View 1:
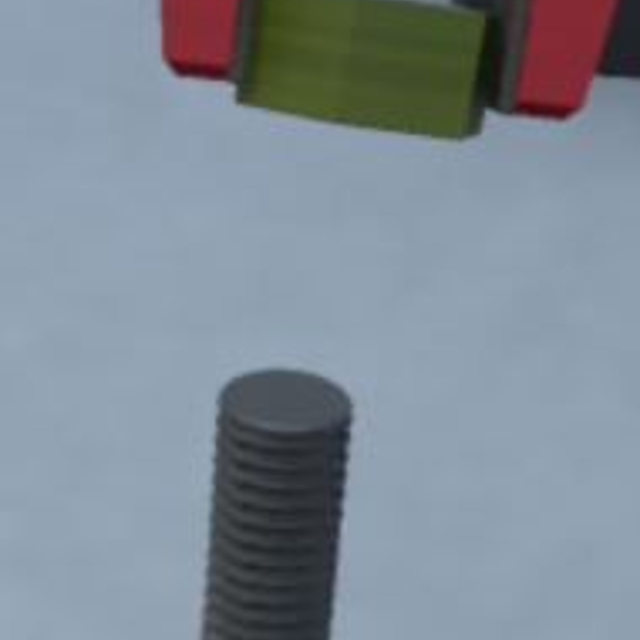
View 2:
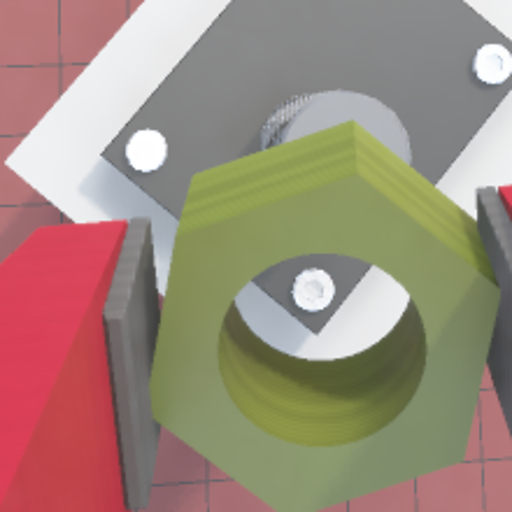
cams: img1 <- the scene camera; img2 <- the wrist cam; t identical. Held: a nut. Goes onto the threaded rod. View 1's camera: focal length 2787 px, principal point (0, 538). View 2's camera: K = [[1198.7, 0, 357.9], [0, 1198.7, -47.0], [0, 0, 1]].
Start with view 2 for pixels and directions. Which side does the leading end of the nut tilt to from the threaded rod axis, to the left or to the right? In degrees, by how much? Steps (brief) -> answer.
Leading end at (322, 275)
10 mm back along its center line: (322, 329)
If it were straight, that would be at (332, 292)
The difference has a component of 9.1 px to the left
At about 12.3 px/mm, that's 9.1 / 12.3 = 0.7 mm
Its back end leans asin(0.7 / 10) = 4° that way, so its leading end points to the right
Answer: 4° right
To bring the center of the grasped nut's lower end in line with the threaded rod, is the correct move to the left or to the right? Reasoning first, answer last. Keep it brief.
Leading end at (322, 275), threaded rod at (344, 158)
Gap along the axis ≈ 30.8 mm
Pushed straight on, it lands at (300, 237)
Its miss has a component of 44.3 px to the left
Scale that way ≈ 8.65 px/mm
Offset = 44.3 / 8.65 = 5.1 mm
Answer: right
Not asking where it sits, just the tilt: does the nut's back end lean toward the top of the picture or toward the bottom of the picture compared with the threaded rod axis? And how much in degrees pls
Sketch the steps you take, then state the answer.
Leading end at (322, 275)
10 mm back along its center line: (322, 329)
If it were straight, that would be at (332, 292)
The difference has a component of 37.8 px toward the bottom of the picture
At about 12.71 px/mm, that's 37.8 / 12.71 = 3.0 mm
Its back end leans asin(3.0 / 10) = 17° that way, so its leading end points toward the top of the picture
Answer: 17° down
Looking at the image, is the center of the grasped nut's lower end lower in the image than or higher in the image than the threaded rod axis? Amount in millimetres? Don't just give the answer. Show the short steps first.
Leading end at (322, 275), threaded rod at (344, 158)
Gap along the axis ≈ 30.8 mm
Pushed straight on, it lands at (300, 237)
Its miss has a component of 79.1 px toward the bottom of the picture
Scale that way ≈ 8.83 px/mm
Offset = 79.1 / 8.83 = 9.0 mm
Answer: 9.0 mm lower
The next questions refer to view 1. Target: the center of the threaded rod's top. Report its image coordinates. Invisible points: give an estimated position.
(286, 397)
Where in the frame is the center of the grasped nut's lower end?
(358, 119)
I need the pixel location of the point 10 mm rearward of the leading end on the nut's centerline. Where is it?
(374, 30)
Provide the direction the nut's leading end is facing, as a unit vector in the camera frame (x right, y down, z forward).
[-0.14, 0.96, 0.22]
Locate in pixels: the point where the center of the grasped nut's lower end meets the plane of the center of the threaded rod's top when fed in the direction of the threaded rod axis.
(335, 367)
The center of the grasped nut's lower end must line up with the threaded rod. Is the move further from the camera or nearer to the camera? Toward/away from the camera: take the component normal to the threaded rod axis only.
nearer
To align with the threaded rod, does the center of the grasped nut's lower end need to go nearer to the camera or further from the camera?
nearer
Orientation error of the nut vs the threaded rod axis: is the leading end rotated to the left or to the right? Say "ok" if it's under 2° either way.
left
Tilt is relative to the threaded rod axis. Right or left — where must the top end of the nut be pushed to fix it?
It must be pushed to the left.
